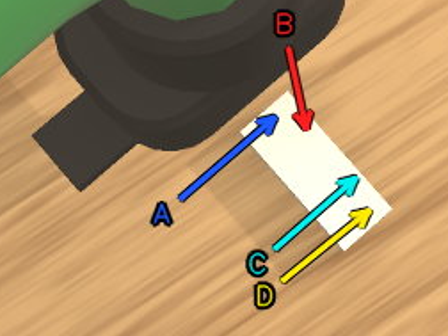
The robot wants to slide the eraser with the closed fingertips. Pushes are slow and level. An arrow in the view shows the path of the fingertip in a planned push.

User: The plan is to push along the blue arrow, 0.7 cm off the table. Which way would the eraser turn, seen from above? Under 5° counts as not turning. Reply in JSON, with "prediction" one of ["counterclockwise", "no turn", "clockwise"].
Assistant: {"prediction": "clockwise"}
